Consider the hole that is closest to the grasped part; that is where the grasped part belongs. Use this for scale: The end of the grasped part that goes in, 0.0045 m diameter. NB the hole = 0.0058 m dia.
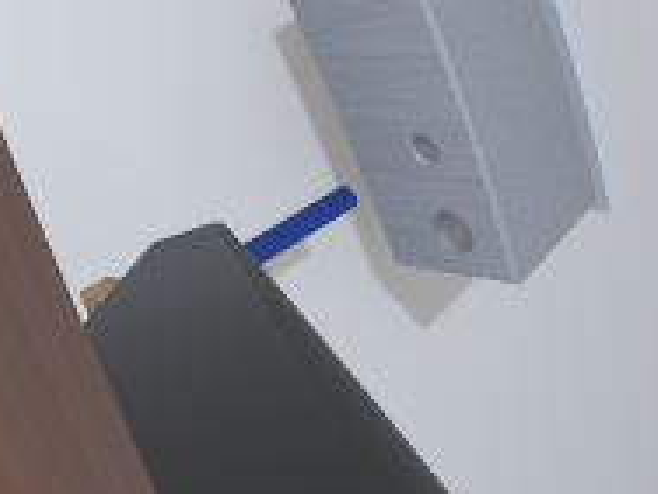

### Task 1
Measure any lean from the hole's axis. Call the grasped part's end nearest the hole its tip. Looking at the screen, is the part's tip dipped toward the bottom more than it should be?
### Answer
Yes

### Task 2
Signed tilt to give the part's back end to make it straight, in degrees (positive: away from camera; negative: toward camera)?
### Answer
+4°

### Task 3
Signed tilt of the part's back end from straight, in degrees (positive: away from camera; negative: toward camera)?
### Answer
-4°

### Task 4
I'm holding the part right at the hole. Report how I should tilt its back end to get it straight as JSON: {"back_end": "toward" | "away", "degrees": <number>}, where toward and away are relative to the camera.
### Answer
{"back_end": "away", "degrees": 4}

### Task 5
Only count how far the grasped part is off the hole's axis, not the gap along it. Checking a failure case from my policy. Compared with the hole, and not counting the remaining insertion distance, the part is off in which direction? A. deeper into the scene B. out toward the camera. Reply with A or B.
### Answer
A

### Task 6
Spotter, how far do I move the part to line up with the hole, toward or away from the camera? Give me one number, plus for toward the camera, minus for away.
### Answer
+3 mm

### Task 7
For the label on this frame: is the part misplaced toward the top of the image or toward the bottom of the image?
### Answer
Top

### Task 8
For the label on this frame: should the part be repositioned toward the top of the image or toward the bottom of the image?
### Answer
Bottom

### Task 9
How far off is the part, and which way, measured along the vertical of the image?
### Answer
2 mm toward the top
